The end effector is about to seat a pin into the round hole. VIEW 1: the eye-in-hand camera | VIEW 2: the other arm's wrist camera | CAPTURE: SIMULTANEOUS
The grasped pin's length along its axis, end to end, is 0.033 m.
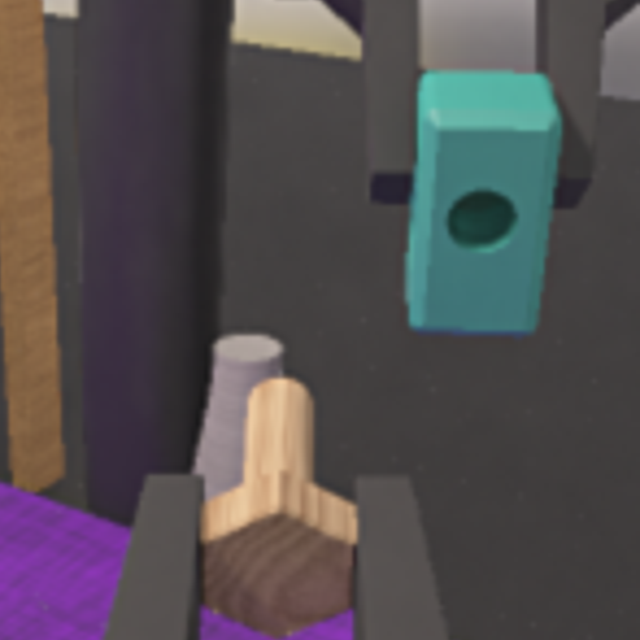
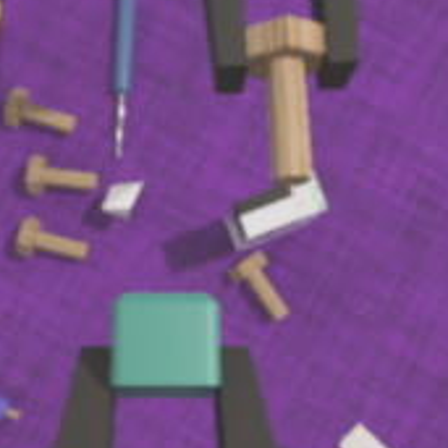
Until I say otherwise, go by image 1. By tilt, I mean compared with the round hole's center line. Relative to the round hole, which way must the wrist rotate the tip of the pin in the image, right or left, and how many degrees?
Right, 2 degrees

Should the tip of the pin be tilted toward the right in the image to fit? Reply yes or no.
yes

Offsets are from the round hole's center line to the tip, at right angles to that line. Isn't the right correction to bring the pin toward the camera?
Yes

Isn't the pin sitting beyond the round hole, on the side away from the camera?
Yes
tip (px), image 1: (280, 406)
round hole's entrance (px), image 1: (482, 221)
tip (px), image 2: (292, 181)
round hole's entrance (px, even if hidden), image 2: (166, 306)
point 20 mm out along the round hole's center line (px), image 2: (166, 205)
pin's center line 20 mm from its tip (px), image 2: (285, 92)
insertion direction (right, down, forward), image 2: [0.00, 0.98, -0.18]
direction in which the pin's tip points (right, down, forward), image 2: [0.04, 0.98, -0.18]
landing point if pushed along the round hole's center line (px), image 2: (295, 317)
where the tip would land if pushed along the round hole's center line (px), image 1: (290, 294)
